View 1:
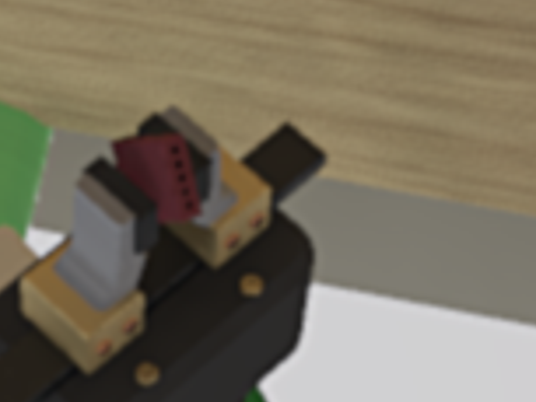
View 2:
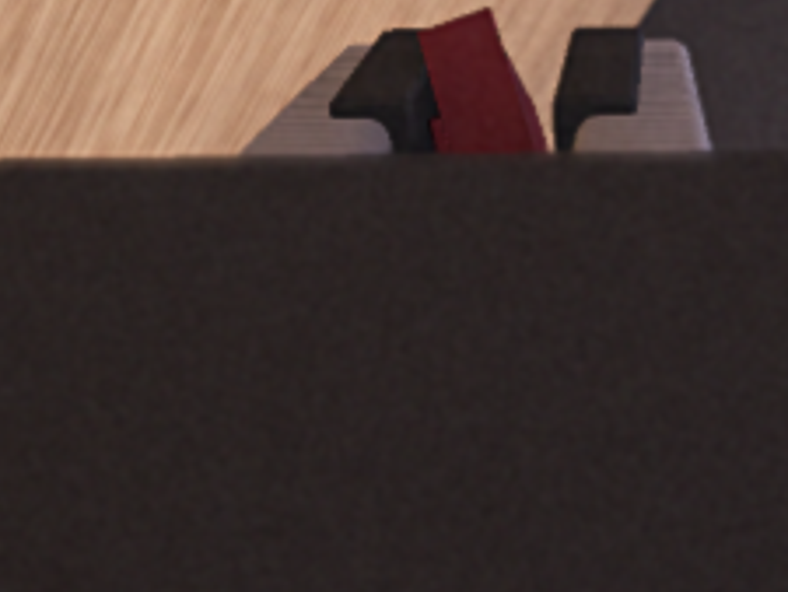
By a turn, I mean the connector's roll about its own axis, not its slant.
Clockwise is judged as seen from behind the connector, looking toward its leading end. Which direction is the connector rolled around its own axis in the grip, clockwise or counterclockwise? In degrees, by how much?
Counterclockwise, 20°
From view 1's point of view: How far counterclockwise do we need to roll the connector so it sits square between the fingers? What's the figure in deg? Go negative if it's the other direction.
20
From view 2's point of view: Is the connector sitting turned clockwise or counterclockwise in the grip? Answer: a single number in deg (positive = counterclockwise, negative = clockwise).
20
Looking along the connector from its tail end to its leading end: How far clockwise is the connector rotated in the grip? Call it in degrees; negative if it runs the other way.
-20
